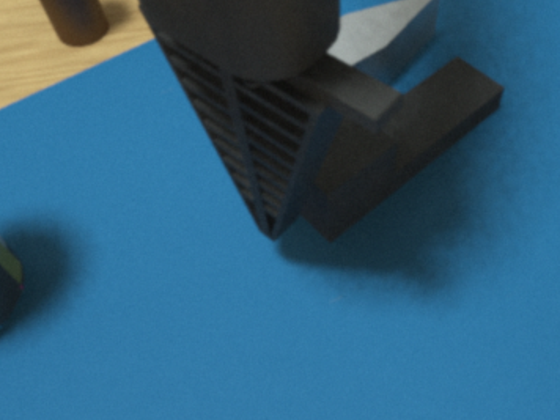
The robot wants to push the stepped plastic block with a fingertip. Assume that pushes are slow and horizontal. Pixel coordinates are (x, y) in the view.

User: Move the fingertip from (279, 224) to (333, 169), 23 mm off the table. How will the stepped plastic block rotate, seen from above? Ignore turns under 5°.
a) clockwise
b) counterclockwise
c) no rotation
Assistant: c
